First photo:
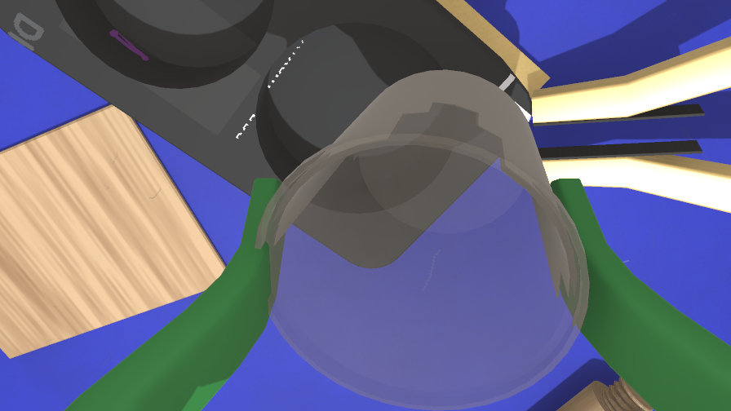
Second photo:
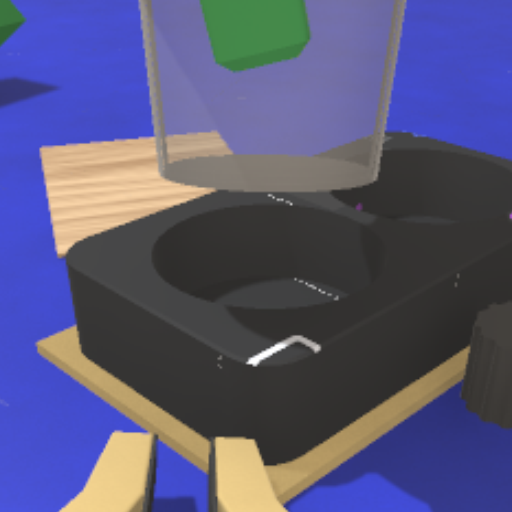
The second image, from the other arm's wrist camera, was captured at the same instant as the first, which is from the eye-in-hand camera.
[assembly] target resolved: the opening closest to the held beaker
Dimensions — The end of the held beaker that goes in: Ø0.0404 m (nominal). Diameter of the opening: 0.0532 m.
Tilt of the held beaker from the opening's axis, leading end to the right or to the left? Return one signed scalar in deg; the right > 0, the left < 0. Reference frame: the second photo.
-1

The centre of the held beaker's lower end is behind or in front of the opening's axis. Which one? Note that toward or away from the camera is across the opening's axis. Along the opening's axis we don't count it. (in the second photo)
in front

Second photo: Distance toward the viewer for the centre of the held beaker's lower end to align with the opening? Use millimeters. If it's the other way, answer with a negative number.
-20

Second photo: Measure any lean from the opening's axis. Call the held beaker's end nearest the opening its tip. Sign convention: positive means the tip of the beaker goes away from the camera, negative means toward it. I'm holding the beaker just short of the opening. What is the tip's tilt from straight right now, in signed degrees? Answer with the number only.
-12

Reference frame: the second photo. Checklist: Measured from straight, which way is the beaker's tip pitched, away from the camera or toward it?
The tip is pitched 12° toward the camera.

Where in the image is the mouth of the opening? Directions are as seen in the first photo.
[356, 125]

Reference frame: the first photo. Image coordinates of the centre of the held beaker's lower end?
[442, 158]

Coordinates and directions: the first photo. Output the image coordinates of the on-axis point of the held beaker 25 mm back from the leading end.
[430, 211]

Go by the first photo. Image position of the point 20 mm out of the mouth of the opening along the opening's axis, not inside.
[355, 156]

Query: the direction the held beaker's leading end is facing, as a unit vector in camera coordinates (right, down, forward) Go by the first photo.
[0.20, -0.47, 0.86]

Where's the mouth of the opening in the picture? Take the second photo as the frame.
[269, 250]

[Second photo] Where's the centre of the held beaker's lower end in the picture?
[268, 173]

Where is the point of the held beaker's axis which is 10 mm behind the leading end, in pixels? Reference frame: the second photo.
[269, 115]

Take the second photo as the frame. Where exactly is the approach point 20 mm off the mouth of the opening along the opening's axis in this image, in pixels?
[270, 161]

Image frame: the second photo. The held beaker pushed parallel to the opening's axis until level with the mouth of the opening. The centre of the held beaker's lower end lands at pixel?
[267, 292]

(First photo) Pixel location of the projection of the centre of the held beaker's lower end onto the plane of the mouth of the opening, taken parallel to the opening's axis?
[431, 119]

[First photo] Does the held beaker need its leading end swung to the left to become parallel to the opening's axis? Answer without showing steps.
yes

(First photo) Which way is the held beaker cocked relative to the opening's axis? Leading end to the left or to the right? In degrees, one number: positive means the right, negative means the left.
12
